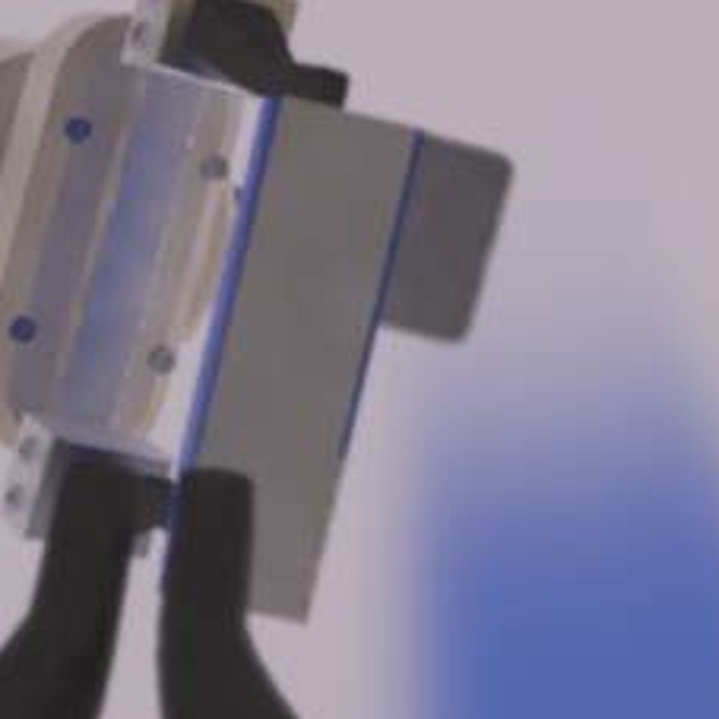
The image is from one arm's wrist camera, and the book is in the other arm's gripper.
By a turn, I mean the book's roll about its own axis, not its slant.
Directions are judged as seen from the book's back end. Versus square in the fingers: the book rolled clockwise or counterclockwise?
Clockwise
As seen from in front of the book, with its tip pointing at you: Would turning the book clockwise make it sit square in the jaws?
Yes
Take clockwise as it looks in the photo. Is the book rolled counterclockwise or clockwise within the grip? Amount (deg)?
Counterclockwise, 2°
